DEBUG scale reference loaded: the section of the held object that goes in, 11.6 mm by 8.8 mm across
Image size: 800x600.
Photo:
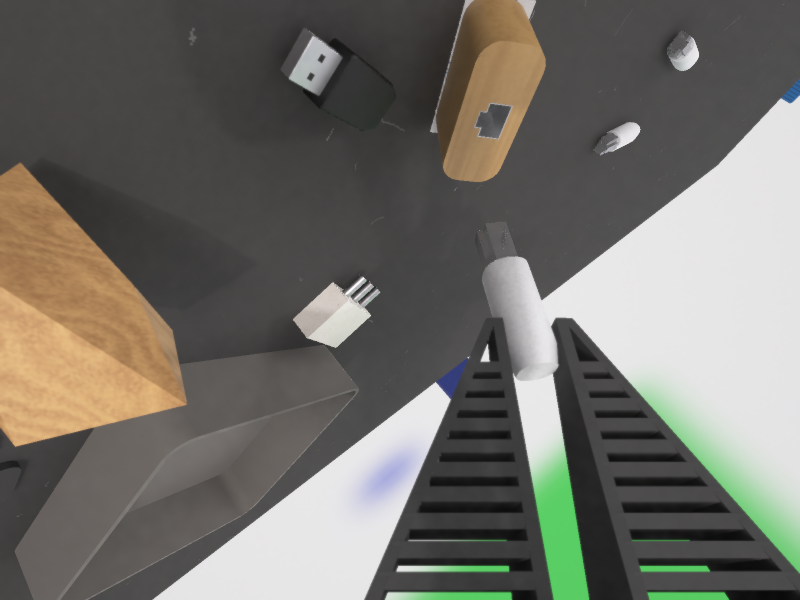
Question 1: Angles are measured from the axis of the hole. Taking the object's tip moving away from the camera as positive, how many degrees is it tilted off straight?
-3°
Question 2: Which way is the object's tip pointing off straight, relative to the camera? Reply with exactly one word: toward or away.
toward
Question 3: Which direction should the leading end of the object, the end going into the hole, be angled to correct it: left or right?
right
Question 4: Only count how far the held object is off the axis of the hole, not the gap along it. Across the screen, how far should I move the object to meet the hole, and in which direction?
9.3 mm to the right
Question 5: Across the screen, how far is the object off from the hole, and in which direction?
9.3 mm to the left
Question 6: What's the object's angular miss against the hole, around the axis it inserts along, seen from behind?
10 degrees counterclockwise
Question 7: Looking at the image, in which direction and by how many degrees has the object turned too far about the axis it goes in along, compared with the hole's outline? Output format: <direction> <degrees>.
counterclockwise 10
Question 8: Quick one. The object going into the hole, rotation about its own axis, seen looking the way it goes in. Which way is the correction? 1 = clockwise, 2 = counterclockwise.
1
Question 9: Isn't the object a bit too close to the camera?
No
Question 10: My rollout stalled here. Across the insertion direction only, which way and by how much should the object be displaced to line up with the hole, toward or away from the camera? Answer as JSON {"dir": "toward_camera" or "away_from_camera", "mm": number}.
{"dir": "toward_camera", "mm": 15.7}
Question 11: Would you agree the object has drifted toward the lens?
No
